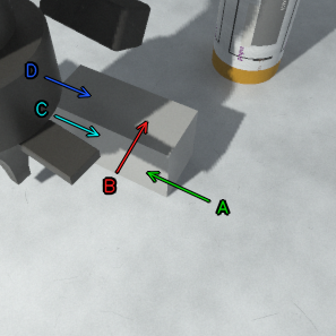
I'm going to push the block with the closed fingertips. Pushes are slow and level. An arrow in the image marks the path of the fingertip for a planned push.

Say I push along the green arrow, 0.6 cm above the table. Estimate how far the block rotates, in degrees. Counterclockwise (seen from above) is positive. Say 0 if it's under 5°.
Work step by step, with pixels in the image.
The push goes from (209, 201) to (148, 173).
In the image, it goes mostly left.
The center of mass is at (122, 129). Projected to the push's height, it's at (124, 145).
The push's line passes below the center of mass.
Pushing left, below the center of mass, turns it clockwise.
Answer: -10
